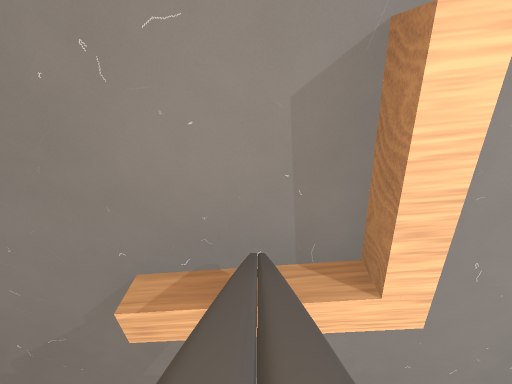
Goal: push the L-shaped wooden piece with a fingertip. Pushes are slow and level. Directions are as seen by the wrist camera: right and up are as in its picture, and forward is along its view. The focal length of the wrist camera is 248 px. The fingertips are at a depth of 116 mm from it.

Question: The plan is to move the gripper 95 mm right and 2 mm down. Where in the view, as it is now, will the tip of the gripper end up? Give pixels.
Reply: (461, 268)

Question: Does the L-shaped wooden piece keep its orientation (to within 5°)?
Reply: Yes
